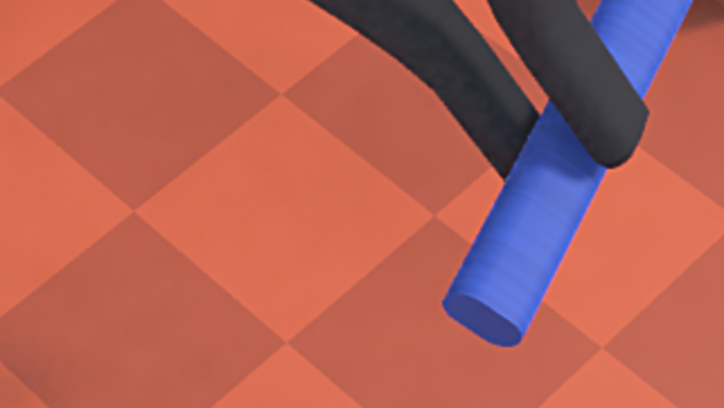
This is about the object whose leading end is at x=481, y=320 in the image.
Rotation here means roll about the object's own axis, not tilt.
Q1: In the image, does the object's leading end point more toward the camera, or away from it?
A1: Toward
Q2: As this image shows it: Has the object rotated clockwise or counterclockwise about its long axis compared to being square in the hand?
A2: Counterclockwise
